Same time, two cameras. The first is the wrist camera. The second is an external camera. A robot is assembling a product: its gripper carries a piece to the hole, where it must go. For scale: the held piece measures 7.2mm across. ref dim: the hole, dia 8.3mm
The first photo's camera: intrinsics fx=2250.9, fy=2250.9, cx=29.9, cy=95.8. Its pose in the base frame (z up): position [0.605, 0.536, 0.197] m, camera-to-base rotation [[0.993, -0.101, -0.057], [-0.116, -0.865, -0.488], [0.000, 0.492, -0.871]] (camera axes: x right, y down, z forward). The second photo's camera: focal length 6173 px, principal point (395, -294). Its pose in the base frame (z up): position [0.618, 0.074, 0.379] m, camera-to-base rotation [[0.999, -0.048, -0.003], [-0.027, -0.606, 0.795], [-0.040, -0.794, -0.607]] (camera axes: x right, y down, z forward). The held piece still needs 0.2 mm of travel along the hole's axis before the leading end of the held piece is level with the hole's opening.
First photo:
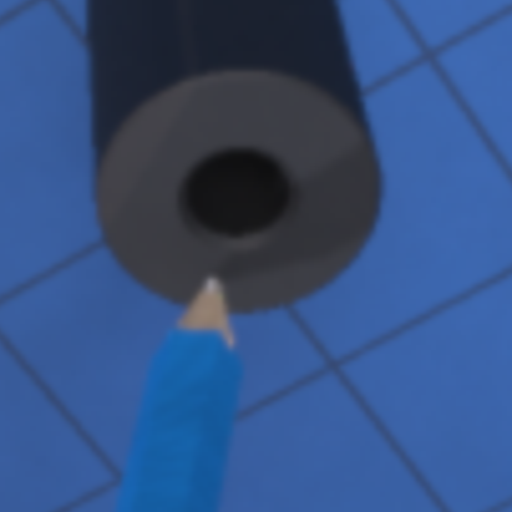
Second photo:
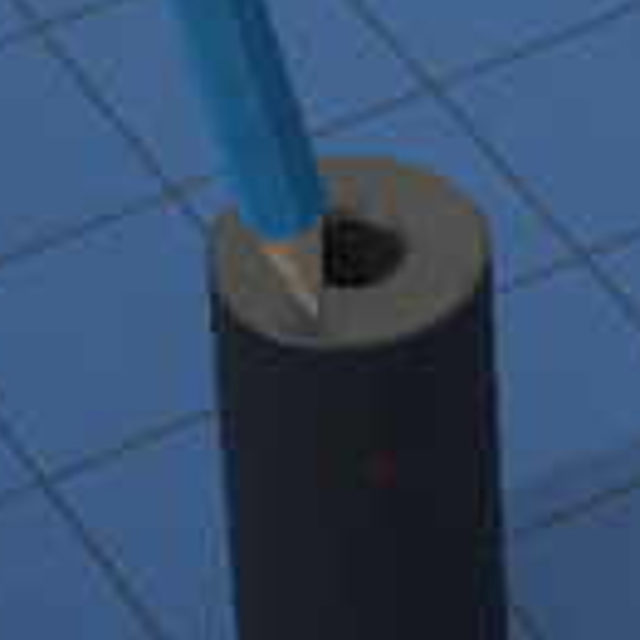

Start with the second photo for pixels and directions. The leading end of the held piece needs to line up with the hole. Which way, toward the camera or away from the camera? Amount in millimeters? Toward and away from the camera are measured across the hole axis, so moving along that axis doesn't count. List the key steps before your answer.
The second photo: leading end at (317, 312), hole at (348, 247)
The first photo: leading end at (214, 282), hole at (239, 199)
Let g be the gap along the axis, d the offset away from the second photo's camera, and s the offset to the right in the second photo
s ≈ -2.8 mm
In the second photo it looks -4.9 mm out along the axis: 0.74 g + 0.67 d = -4.9
In the first photo it looks 6.4 mm out along the axis: 0.54 g - 0.84 d + 0.03 s = 6.4
Solving: g = 0.2 mm, d = -7.6 mm
Final answer: away, 7.6 mm
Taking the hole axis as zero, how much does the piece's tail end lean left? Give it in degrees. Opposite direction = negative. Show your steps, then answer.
Leading end at (317, 312)
30 mm back along its center line: (225, 28)
If it were straight, that would be at (298, 22)
The difference has a component of 73.4 px left
At about 13.15 px/mm, that's 73.4 / 13.15 = 5.6 mm
Its tail end leans asin(5.6 / 30) = 11° that way, so its leading end points right
Final answer: 11
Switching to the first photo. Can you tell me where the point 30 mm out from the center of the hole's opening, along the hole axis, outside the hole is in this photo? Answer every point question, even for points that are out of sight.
(274, 433)
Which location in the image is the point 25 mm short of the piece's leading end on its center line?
(173, 478)
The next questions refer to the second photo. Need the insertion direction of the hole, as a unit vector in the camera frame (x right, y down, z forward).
[0.04, 0.79, 0.61]
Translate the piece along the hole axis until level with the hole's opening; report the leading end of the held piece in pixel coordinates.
(317, 314)
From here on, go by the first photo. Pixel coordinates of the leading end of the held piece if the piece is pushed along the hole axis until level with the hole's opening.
(214, 281)
